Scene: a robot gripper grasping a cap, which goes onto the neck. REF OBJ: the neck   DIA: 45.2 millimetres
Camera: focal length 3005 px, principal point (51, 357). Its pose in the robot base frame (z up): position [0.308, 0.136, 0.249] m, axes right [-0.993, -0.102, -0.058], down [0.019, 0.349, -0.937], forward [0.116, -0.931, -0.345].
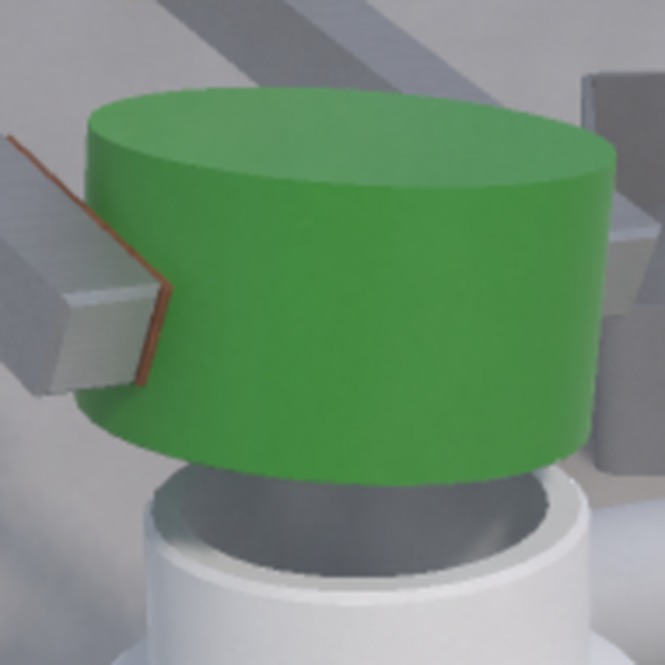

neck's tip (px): (364, 502)
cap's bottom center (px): (330, 409)
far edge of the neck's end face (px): (361, 423)
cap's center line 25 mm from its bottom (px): (347, 164)
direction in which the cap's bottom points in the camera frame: [-0.05, 0.97, 0.26]
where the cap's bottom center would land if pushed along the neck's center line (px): (332, 507)
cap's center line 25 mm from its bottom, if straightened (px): (323, 170)
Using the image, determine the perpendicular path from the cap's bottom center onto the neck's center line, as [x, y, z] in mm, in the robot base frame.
[-3.2, -1.4, 0.0]
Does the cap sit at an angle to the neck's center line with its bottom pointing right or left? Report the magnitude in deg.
left, 5.5°
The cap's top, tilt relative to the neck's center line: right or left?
right
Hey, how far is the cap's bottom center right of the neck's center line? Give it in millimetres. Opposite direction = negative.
-3.2
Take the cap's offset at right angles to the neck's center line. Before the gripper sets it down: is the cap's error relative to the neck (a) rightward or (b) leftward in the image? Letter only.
b
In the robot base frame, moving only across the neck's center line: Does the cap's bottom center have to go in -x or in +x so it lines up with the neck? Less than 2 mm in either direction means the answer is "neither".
-x
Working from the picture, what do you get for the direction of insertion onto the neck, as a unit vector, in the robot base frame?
[0.00, 0.00, -1.00]
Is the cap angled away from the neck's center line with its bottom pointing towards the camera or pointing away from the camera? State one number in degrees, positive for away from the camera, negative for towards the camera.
-5.8
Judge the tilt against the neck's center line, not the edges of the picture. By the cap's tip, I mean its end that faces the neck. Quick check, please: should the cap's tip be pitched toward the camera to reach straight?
No
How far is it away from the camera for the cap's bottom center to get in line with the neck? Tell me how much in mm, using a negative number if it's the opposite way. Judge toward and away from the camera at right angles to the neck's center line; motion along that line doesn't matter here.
+1.3
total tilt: 8.0°
